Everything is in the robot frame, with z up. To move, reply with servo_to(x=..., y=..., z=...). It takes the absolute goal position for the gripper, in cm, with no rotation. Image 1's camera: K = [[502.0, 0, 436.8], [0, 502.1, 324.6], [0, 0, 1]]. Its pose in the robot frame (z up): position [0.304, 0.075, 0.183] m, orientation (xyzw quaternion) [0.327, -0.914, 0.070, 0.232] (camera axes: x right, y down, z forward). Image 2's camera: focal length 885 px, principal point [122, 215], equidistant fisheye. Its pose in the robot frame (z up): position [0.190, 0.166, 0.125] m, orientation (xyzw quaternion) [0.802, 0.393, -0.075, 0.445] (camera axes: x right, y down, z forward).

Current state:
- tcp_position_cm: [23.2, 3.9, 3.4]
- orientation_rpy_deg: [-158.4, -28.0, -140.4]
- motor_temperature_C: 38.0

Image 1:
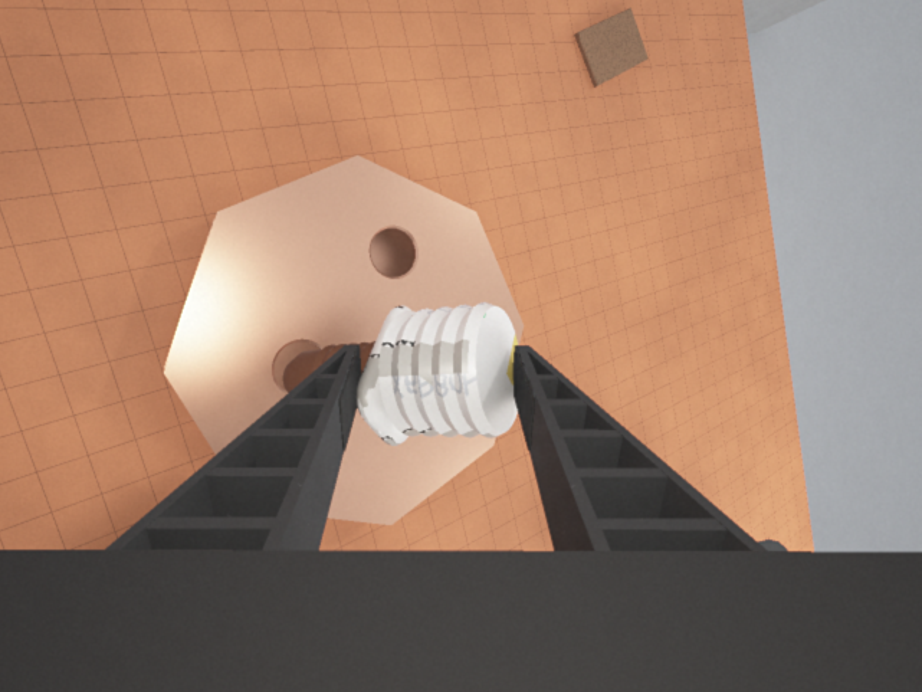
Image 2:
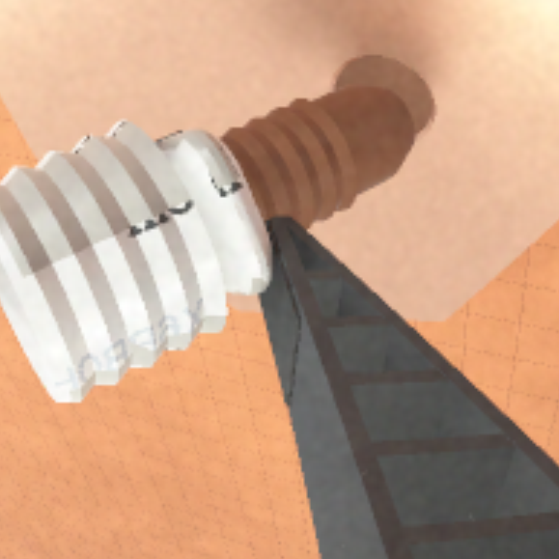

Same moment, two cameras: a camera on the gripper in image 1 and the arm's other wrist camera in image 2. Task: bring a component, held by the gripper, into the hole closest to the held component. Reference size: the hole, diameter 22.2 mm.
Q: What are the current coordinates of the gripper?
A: [23.2, 3.9, 3.4]
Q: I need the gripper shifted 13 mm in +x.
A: servo_to(x=24.5, y=3.9, z=3.4)
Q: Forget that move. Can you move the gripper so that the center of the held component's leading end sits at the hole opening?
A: servo_to(x=23.1, y=3.4, z=2.6)
